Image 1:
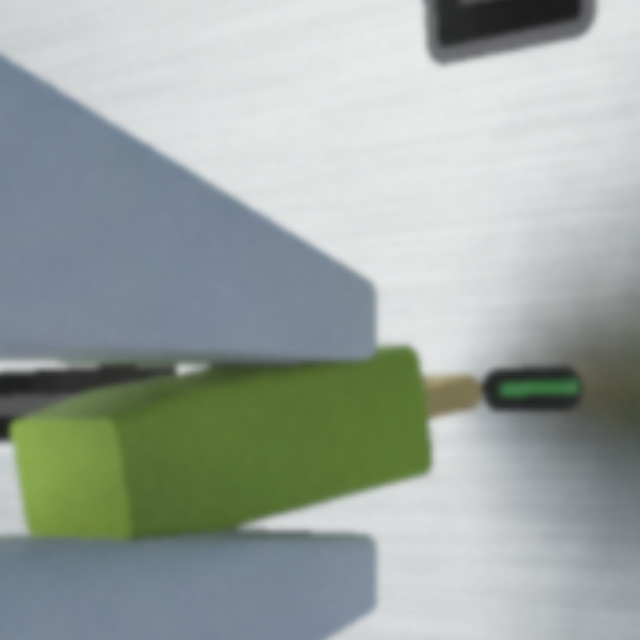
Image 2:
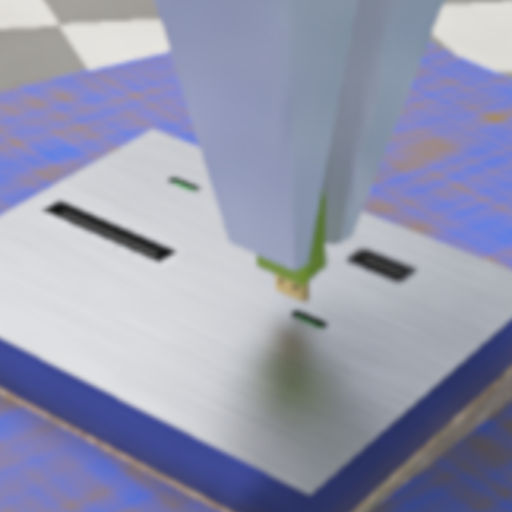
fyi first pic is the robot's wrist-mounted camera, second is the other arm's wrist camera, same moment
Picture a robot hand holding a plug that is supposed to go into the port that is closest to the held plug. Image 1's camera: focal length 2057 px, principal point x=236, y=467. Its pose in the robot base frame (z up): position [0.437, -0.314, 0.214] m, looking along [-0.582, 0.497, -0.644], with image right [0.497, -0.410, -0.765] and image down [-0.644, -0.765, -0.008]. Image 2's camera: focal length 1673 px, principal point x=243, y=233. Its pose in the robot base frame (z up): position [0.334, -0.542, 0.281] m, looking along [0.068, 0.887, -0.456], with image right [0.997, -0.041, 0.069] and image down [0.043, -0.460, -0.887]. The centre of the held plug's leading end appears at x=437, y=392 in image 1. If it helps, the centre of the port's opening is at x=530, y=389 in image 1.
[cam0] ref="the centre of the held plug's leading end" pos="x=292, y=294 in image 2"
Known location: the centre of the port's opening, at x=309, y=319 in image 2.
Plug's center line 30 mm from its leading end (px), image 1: x=74, y=478
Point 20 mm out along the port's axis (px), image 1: x=305, y=413
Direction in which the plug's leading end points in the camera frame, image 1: [0.75, -0.19, 0.63]
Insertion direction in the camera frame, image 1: [0.76, -0.10, 0.64]
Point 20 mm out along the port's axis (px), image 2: x=311, y=235
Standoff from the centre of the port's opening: 4.1 mm
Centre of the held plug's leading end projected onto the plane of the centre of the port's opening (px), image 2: x=292, y=311
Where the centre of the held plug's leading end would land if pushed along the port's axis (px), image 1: x=480, y=387
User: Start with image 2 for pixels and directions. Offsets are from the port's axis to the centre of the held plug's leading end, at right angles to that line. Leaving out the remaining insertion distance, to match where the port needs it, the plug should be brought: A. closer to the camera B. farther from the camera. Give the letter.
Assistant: A
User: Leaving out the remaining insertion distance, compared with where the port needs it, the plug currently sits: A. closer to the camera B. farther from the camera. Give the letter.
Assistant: B
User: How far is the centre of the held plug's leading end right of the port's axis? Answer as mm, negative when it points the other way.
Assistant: -3.5
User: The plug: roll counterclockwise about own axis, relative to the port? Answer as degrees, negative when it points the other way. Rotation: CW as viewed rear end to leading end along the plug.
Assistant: 0
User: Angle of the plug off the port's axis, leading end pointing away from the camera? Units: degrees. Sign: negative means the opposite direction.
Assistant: 4
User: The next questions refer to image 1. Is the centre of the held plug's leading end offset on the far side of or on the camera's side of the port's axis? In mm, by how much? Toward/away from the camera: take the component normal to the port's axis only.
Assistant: Far side, 4.4 mm
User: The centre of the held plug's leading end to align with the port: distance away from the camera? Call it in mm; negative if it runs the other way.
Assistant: -4.4
